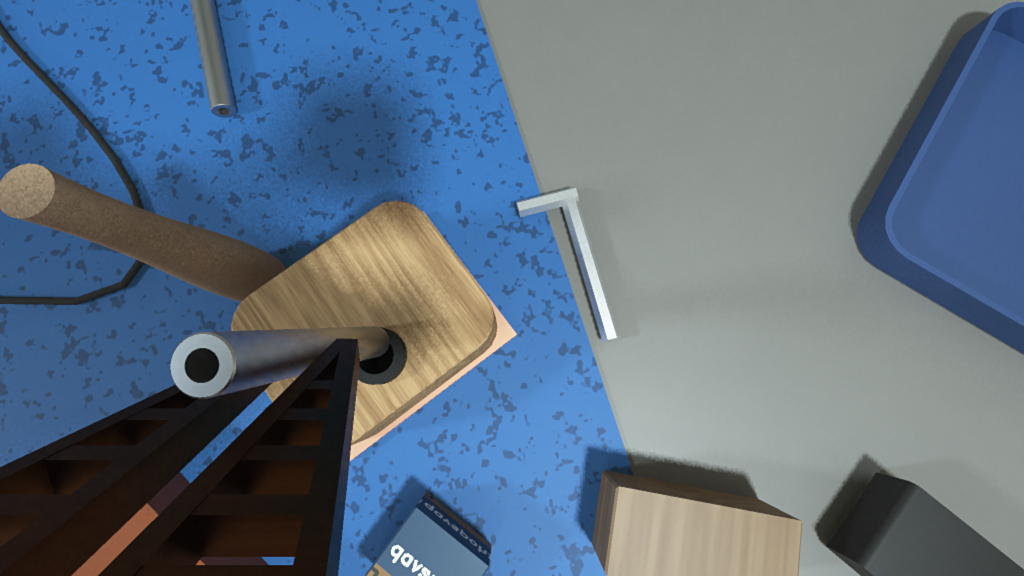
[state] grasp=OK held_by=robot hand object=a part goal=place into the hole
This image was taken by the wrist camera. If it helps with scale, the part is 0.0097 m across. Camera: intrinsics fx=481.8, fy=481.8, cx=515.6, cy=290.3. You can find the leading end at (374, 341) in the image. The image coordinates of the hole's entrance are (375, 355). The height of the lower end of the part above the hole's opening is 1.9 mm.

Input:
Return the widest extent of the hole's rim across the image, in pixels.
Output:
38
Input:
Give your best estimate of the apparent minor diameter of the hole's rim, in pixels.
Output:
36
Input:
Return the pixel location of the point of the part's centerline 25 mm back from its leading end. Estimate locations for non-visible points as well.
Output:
(345, 345)
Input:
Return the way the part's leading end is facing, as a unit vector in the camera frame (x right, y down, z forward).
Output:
[0.01, 0.06, 1.00]
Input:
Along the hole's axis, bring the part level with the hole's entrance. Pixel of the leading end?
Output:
(375, 342)
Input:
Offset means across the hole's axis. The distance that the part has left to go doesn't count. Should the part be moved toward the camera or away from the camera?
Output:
toward the camera
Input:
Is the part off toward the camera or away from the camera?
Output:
away from the camera
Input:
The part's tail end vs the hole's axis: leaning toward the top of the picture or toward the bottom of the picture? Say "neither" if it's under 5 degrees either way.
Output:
down
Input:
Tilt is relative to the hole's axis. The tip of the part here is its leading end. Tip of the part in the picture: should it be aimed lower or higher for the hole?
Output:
lower
